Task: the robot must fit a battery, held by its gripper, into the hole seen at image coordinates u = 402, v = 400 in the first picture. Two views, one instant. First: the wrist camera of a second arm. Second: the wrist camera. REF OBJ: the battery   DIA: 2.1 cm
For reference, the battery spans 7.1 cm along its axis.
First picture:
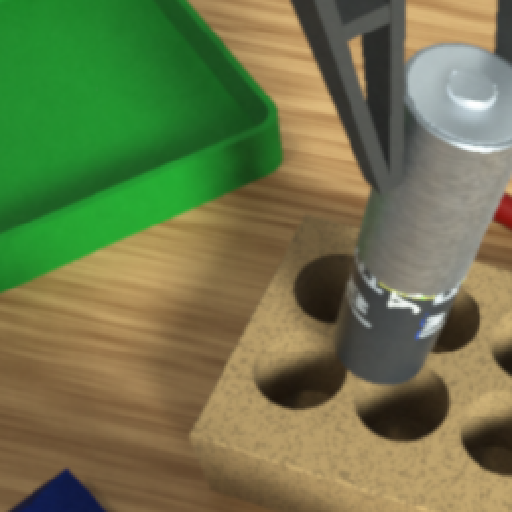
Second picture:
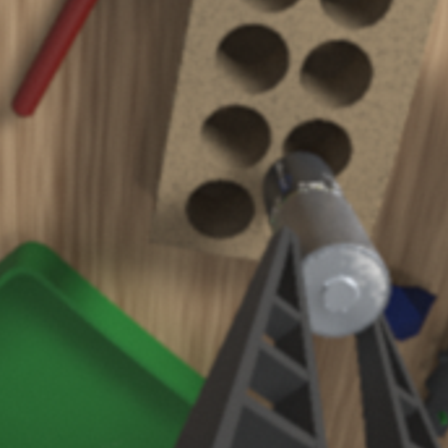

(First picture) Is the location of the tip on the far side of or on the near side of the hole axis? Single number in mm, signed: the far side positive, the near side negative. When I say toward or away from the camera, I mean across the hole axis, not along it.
7

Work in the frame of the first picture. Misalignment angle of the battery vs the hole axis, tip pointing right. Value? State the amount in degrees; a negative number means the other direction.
-10

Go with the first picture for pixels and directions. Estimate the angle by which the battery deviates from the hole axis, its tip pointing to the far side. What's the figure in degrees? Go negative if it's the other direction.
3

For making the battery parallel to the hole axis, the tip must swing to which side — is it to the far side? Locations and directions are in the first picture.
No
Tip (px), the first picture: (381,343)
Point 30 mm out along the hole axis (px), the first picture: (406,319)
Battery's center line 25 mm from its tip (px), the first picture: (405,275)
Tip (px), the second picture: (297,187)
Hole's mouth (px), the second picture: (317,151)
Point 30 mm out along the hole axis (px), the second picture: (330,201)
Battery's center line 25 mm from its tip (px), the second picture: (309,217)
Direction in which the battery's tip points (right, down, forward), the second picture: [-0.07, -0.13, 0.99]
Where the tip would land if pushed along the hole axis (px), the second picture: (294,169)
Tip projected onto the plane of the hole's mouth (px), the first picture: (381,372)
